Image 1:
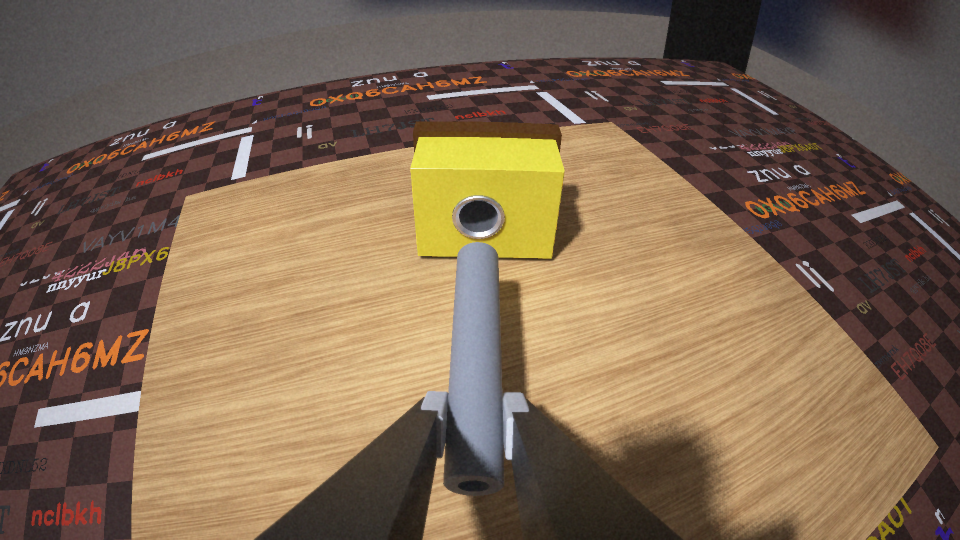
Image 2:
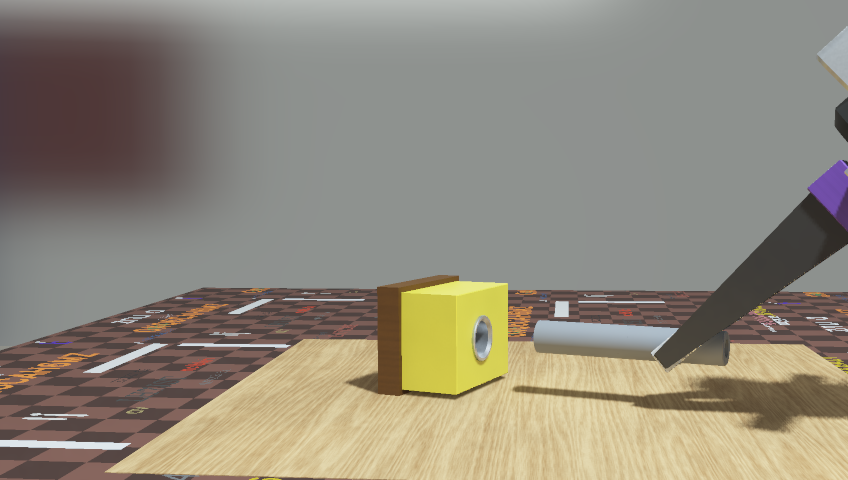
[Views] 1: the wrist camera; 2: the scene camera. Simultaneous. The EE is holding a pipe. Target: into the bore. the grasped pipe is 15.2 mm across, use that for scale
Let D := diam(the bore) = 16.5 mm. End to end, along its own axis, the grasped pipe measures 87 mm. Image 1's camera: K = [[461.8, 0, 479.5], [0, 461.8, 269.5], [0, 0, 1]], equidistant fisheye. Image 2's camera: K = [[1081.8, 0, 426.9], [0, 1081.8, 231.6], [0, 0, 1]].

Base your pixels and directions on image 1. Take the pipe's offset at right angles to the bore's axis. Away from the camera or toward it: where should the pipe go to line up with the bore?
Away from it
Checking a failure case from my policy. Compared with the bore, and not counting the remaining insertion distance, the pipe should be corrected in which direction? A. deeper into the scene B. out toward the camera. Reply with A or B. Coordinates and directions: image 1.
A
